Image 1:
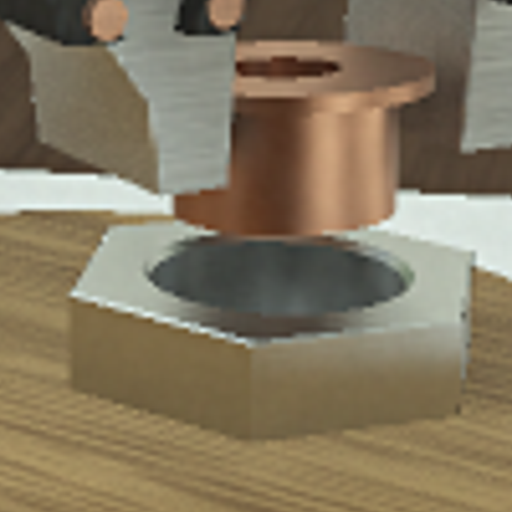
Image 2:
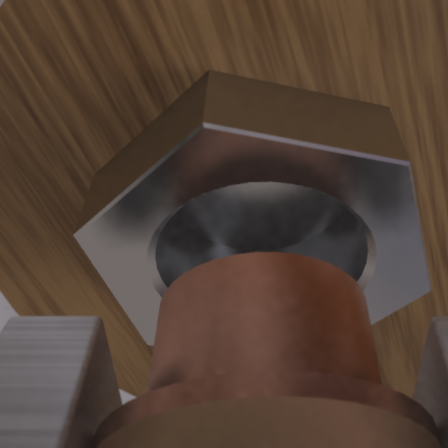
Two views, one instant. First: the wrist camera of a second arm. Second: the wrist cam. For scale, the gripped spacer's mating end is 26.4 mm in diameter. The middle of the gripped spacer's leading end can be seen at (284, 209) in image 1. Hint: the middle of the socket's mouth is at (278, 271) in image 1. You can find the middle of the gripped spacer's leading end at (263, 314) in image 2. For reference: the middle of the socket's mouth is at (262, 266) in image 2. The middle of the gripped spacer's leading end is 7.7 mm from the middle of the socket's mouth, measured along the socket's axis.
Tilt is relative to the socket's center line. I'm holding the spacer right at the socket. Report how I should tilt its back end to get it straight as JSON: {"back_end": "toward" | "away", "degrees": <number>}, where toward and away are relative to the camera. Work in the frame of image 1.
{"back_end": "toward", "degrees": 4}

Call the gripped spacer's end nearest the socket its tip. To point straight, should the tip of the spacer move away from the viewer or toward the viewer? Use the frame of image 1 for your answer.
away
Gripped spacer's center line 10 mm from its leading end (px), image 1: (283, 125)
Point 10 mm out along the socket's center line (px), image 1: (281, 189)
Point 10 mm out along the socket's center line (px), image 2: (264, 334)
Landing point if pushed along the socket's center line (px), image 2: (262, 263)
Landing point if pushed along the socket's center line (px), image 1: (282, 272)

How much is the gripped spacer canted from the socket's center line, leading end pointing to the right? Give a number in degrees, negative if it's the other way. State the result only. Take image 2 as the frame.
0
